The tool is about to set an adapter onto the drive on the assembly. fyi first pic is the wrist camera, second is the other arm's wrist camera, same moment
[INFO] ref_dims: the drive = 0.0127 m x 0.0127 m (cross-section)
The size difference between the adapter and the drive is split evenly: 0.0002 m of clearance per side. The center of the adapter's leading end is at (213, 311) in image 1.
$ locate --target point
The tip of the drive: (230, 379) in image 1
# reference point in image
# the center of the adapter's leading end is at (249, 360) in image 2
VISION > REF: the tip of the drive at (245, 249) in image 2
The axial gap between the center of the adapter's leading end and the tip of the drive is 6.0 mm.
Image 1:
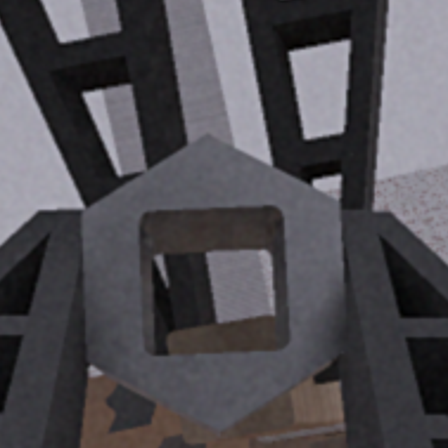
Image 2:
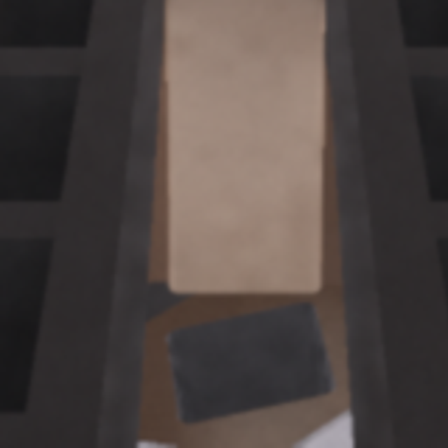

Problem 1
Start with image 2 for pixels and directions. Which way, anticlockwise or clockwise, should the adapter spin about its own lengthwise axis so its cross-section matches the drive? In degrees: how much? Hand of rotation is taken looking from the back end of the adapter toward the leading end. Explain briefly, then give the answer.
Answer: Across its leading end, its midline runs from (112, 390) to (384, 331)
Matched to the drive, that would run from (112, 379) to (386, 342)
So it's rolled about 7° clockwise
Answer: 7° anticlockwise
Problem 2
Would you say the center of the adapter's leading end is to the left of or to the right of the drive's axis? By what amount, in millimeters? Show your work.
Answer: Leading end at (249, 360), drive at (245, 249)
Gap along the axis ≈ 6.0 mm
Pushed straight on, it lands at (249, 299)
Its miss has a component of 3.7 px to the right
Scale that way ≈ 11.8 px/mm
Offset = 3.7 / 11.8 = 0.3 mm
Answer: 0.3 mm right
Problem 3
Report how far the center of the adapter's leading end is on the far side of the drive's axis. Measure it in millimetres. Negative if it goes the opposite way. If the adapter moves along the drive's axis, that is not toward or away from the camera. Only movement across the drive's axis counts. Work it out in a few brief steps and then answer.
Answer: Leading end at (249, 360), drive at (245, 249)
Gap along the axis ≈ 6.0 mm
Pushed straight on, it lands at (249, 299)
Its miss has a component of 49.8 px nearer to the camera
Scale that way ≈ 6.87 px/mm
Offset = 49.8 / 6.87 = 7.2 mm
Answer: -7.2
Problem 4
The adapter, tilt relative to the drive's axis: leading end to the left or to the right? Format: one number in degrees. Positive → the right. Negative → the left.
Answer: -9
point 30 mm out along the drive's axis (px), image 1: (184, 373)
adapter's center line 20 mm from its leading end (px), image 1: (213, 295)
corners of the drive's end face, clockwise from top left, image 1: (165, 332), (276, 312), (296, 426), (184, 445)
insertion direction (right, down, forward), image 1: [0.16, 0.15, 0.97]
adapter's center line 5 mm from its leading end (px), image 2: (258, 410)
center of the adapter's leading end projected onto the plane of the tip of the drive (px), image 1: (222, 314)
